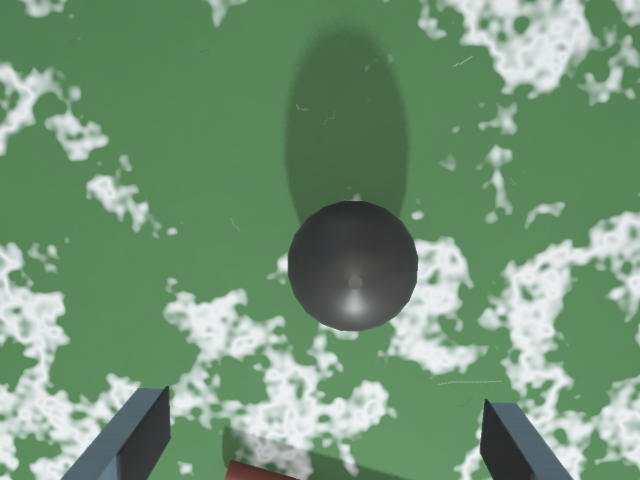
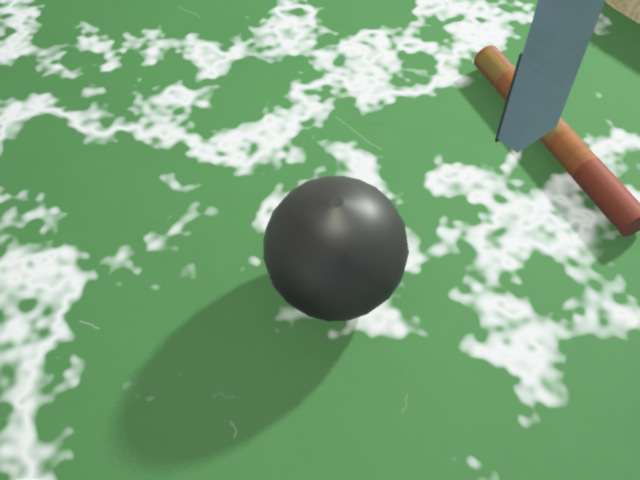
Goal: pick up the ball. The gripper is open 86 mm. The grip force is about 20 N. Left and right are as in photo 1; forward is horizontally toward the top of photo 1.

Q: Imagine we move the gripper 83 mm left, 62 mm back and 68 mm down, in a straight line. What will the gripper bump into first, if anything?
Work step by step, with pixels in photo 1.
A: Path of the gripper's tip: (324, 419) to (142, 458)
Height above the table: 131 mm to 63 mm
Nothing is in the way.
Answer: Nothing
